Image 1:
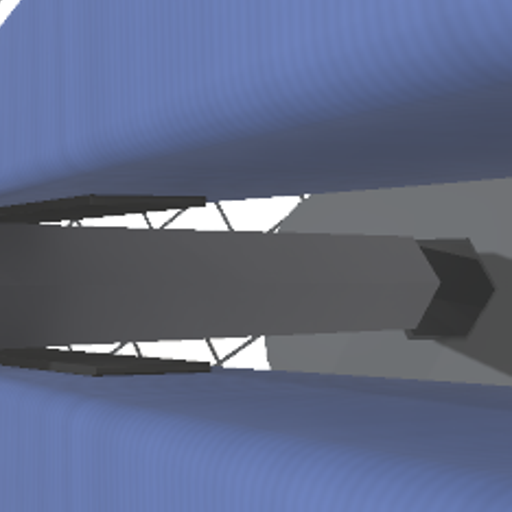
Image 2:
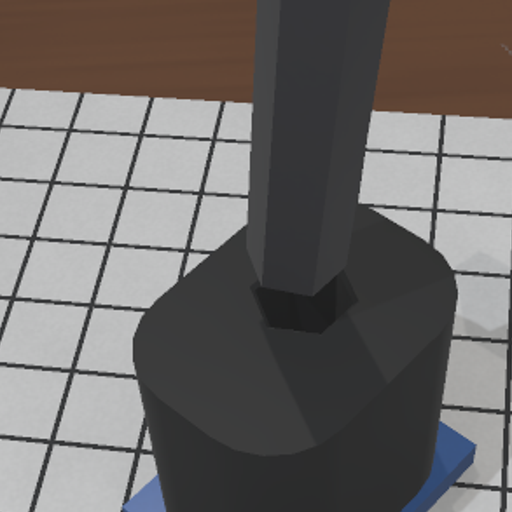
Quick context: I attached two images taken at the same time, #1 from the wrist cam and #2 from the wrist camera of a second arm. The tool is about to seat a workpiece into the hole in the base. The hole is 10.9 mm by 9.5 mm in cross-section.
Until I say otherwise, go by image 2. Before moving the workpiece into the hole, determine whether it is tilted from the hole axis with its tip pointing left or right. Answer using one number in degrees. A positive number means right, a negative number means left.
-5

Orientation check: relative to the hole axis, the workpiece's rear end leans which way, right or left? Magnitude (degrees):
5° right
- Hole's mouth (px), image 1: (437, 289)
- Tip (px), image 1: (390, 282)
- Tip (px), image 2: (295, 258)
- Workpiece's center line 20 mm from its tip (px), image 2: (310, 121)
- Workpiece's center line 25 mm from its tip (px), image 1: (236, 284)

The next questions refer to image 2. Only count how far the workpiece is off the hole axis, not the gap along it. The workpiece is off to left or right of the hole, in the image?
Left

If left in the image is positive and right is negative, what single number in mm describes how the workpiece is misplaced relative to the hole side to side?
+0.8 mm
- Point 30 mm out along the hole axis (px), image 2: (299, 73)
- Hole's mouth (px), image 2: (304, 294)

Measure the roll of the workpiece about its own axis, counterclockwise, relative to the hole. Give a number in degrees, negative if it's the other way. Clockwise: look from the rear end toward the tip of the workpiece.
0
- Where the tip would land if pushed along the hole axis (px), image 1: (426, 289)
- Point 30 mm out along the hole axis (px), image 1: (261, 254)
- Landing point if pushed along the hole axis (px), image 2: (296, 300)

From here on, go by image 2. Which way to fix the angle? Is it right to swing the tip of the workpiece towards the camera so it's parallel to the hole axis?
Yes

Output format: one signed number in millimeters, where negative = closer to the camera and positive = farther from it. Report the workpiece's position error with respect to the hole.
-0.9

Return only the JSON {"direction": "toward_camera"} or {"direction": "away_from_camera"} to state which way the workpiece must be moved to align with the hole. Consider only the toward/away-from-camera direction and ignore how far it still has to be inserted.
{"direction": "away_from_camera"}
